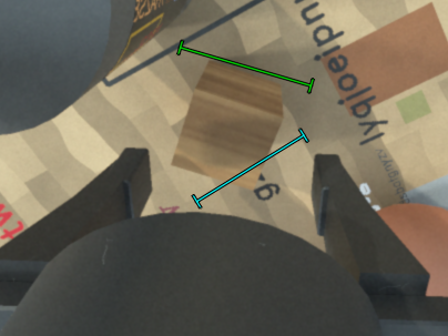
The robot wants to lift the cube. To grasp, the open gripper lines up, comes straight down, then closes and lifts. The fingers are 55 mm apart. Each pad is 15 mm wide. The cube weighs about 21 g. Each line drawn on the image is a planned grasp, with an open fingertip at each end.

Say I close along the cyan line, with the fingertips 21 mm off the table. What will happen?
It slips out as the fingers close.
